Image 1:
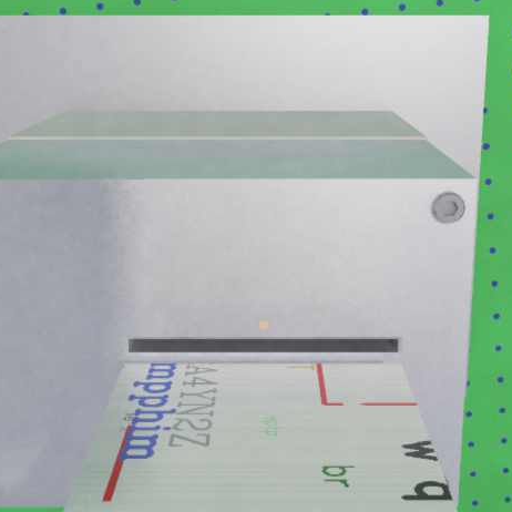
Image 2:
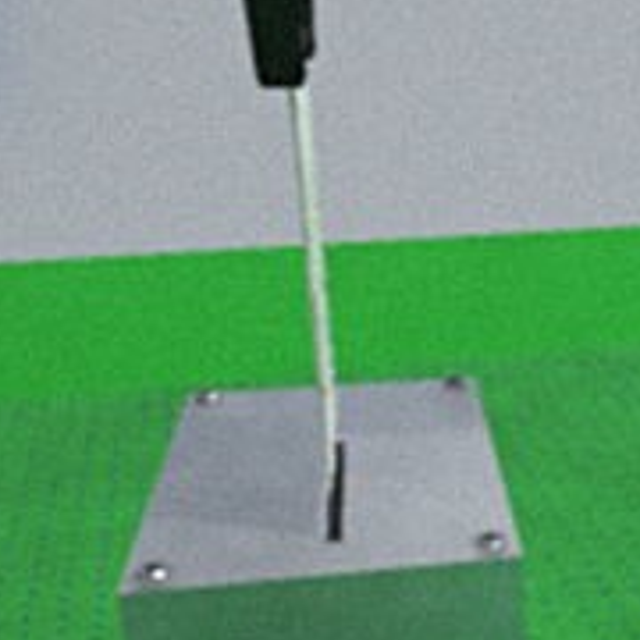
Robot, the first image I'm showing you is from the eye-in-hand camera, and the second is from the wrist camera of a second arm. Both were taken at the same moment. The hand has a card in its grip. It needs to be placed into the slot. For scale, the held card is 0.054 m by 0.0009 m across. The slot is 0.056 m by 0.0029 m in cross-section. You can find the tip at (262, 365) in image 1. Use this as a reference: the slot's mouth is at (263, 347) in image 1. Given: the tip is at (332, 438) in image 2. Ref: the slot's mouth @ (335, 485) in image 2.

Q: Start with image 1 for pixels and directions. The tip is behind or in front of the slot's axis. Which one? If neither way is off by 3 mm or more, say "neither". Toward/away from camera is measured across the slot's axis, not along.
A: neither
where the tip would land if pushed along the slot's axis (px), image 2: (336, 484)
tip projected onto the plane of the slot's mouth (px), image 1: (263, 345)
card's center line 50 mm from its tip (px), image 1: (260, 502)
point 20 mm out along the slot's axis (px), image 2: (327, 397)
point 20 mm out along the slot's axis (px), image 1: (262, 385)
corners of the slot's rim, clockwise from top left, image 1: (127, 340), (399, 340), (398, 353), (128, 353)
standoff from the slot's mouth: 1.07 cm
